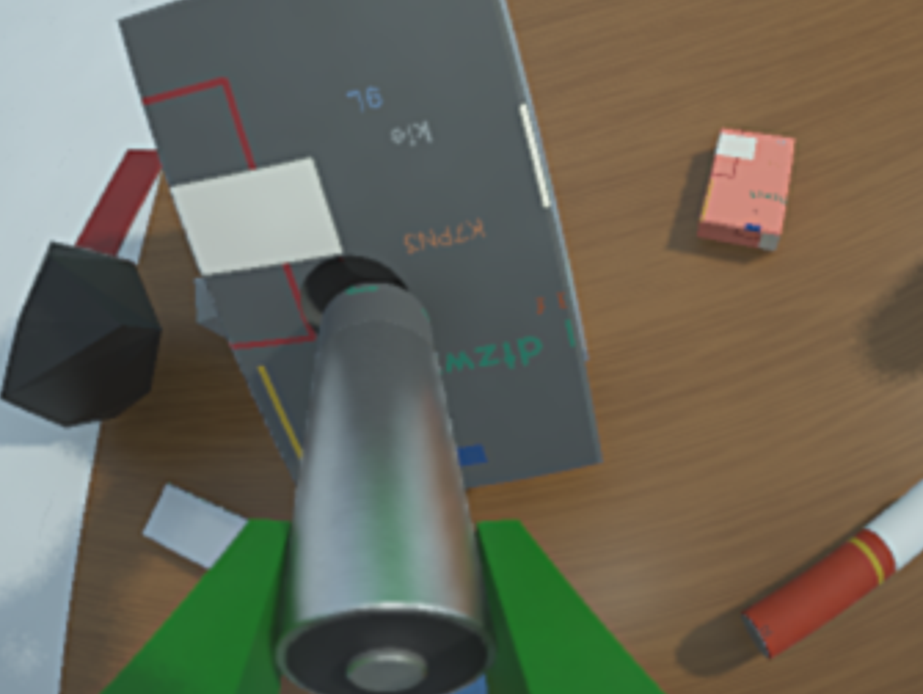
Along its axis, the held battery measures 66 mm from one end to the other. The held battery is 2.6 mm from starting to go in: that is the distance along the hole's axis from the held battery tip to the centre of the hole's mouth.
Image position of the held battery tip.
x=375, y=330
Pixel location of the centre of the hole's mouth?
x=355, y=305
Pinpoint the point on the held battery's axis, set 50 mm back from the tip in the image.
x=382, y=548
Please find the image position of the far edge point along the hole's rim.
x=341, y=347
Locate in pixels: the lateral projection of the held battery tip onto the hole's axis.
x=352, y=312
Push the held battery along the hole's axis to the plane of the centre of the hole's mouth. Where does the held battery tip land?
x=377, y=322
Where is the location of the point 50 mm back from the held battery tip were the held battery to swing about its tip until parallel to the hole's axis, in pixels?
x=301, y=565
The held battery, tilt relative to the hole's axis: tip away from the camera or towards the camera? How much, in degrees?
Away, 7°
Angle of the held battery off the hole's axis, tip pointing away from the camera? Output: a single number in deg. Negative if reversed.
+7
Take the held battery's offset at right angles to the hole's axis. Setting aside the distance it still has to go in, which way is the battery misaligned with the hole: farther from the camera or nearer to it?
Farther
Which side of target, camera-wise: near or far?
Far.
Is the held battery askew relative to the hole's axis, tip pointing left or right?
Left
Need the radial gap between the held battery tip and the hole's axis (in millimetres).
5.0 mm
